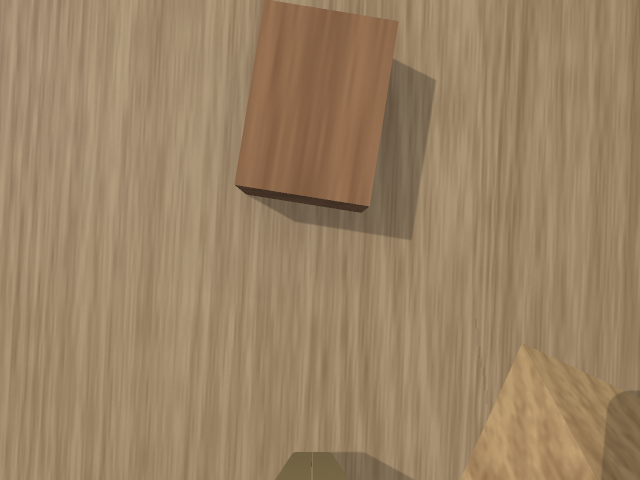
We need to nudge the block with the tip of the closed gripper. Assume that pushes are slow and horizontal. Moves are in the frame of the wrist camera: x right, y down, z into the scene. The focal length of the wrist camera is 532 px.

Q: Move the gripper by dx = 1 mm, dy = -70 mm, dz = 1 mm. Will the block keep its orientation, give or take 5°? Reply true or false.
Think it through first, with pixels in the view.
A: The push goes from (312, 458) to (315, 179).
In the view, it goes mostly up.
The center of mass is at (316, 114).
The push's line passes through the center of mass.
Pushing up, through the center of mass, slides it with almost no turn.
Answer: true
